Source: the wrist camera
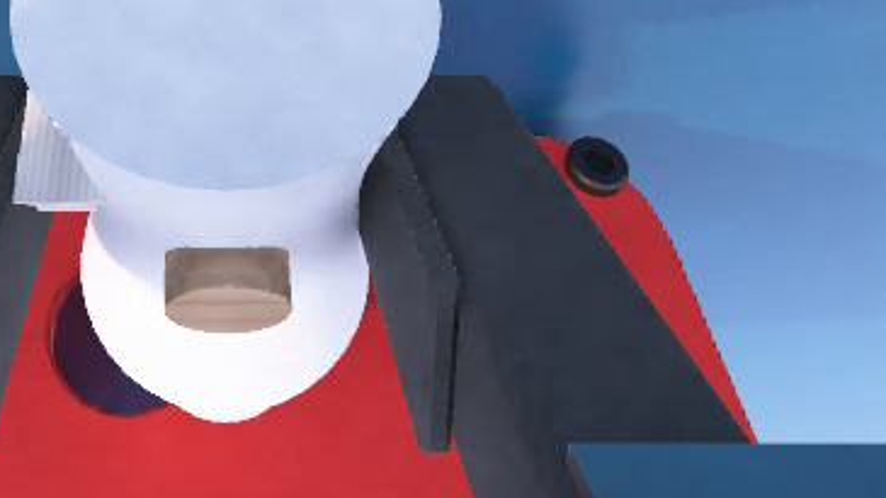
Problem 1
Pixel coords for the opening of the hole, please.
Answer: (131, 322)
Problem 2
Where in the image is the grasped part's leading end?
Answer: (224, 336)
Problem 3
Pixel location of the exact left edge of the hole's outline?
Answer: (50, 330)
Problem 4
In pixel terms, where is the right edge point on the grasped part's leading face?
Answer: (298, 328)
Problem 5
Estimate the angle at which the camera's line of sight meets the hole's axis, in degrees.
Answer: 22 deg
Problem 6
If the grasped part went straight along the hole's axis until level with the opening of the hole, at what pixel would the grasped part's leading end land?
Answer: (224, 338)
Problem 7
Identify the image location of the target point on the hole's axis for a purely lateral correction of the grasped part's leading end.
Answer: (131, 320)
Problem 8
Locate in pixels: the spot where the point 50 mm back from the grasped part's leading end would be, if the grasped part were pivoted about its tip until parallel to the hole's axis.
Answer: (230, 10)
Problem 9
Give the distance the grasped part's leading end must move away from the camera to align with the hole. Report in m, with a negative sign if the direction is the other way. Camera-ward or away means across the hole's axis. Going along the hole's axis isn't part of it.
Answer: 0.002
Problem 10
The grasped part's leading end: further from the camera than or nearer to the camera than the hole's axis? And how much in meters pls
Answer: nearer, 0.002 m
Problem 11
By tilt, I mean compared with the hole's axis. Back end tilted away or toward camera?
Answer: toward
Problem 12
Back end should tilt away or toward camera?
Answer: away
